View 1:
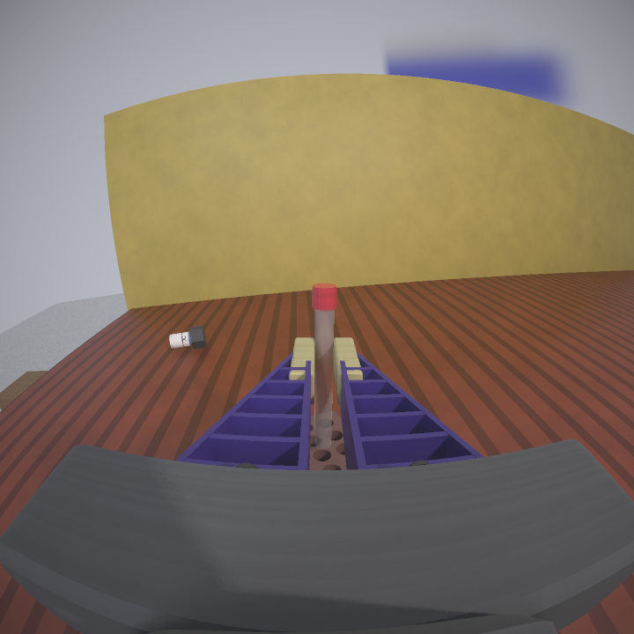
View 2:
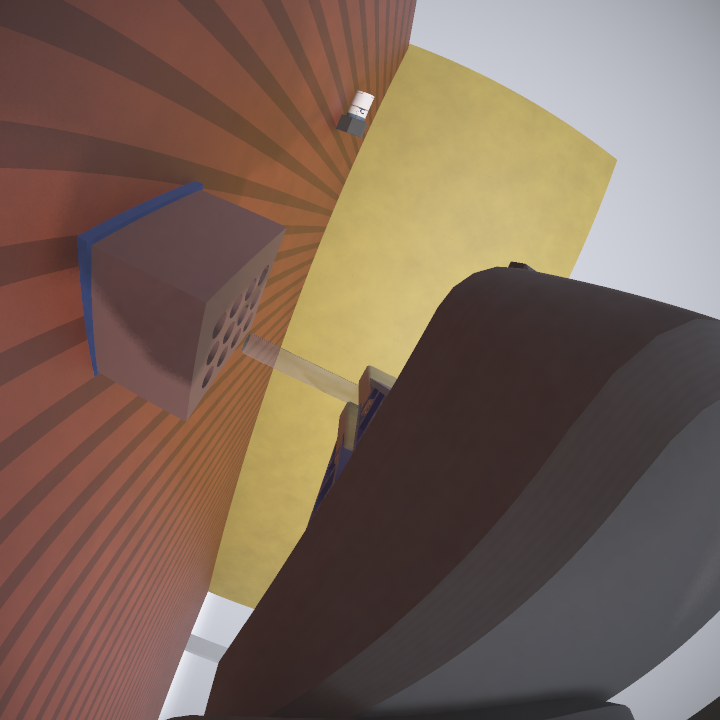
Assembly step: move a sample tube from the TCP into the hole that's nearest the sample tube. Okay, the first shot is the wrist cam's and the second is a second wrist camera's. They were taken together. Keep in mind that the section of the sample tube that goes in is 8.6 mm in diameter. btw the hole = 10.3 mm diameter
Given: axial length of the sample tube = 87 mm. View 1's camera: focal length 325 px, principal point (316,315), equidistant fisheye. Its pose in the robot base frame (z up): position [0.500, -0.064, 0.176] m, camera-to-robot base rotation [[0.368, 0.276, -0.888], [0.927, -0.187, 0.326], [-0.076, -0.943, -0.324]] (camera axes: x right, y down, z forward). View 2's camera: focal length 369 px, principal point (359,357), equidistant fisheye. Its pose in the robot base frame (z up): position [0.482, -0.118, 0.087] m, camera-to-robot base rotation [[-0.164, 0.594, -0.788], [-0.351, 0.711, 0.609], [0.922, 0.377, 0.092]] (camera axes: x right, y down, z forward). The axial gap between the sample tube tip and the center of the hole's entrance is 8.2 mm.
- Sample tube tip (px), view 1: (323,444)
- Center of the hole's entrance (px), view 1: (322,455)
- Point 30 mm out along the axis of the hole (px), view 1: (322,411)
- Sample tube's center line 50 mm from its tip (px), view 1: (324,362)
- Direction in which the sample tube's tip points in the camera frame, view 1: [0.00, 0.95, 0.30]
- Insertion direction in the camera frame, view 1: [0.01, 0.95, 0.30]
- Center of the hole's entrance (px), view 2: (228,332)
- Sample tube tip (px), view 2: (246,342)
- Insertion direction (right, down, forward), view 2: [-0.89, -0.43, -0.14]
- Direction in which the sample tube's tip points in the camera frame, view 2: [-0.89, -0.43, -0.14]
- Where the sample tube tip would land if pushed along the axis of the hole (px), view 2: (228,333)
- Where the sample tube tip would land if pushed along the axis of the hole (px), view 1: (322,455)
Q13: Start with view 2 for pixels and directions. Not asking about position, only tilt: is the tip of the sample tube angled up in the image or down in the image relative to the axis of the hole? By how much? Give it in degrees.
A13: Up, 0.3°
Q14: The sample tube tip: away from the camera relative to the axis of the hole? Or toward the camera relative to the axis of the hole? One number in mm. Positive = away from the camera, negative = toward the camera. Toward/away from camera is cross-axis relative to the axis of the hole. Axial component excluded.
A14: 0.2
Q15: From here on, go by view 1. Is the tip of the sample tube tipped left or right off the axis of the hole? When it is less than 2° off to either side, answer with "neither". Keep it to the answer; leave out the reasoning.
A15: neither
